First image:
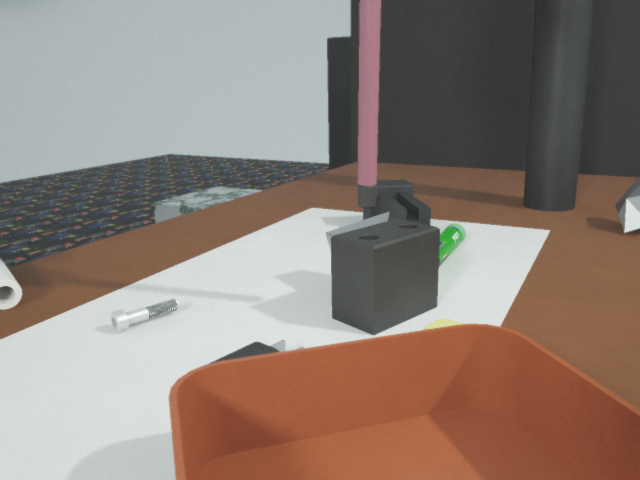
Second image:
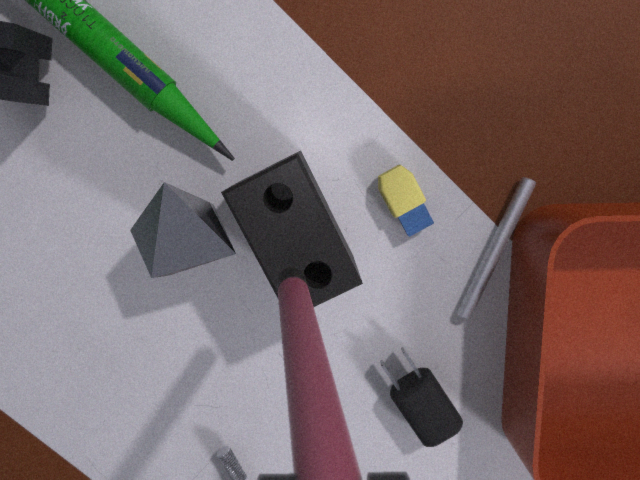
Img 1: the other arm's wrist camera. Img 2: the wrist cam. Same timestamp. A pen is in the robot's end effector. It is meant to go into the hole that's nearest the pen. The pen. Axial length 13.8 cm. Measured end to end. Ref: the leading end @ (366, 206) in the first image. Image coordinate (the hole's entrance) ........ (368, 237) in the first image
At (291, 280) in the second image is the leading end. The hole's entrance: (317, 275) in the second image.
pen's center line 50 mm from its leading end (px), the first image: (368, 119)
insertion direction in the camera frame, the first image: [0.02, 0.96, 0.27]
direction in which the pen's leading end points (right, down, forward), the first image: [0.01, 0.93, 0.36]
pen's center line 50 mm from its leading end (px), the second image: (300, 333)
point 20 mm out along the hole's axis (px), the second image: (317, 289)
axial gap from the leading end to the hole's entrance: 16.0 mm
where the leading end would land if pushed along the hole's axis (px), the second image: (292, 269)
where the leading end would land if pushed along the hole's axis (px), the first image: (366, 232)
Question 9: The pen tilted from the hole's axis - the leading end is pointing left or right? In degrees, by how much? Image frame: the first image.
left, 1°
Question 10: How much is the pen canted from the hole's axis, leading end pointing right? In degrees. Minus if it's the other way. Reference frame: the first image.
-1
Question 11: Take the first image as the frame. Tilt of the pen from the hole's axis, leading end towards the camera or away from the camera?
away
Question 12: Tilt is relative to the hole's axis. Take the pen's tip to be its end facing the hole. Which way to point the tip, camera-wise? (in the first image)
Toward the camera.
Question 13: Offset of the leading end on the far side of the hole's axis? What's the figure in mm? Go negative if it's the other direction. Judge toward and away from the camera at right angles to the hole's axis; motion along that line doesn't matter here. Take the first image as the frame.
10.2
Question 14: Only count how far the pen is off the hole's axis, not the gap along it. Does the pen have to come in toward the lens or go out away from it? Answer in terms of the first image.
in
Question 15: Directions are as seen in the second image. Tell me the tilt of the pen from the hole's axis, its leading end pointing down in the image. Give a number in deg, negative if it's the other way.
-1
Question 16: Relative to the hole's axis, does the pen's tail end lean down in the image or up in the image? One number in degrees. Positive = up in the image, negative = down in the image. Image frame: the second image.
-1
